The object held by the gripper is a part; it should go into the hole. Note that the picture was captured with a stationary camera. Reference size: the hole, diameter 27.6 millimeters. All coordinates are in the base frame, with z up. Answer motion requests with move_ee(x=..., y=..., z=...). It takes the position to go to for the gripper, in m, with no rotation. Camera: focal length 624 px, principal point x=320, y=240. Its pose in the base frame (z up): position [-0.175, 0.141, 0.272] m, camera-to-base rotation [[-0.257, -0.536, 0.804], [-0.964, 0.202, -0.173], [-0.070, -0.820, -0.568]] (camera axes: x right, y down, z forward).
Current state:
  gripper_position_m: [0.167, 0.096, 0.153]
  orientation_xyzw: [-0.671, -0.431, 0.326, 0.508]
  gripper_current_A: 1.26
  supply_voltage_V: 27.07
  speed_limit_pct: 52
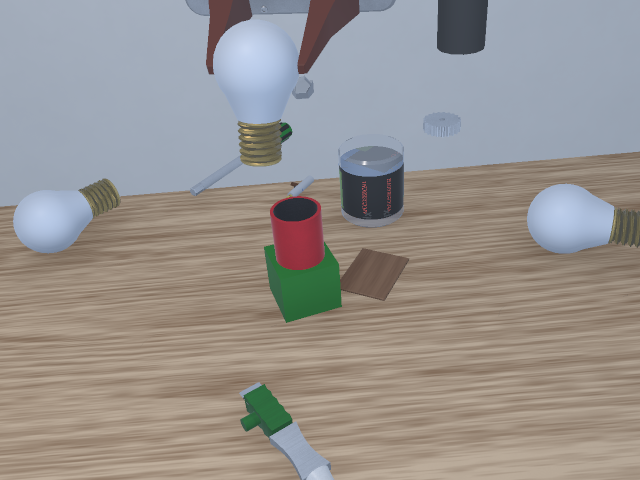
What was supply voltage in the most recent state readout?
27.07 V
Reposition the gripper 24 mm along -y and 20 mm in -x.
move_ee(x=0.147, y=0.072, z=0.153)
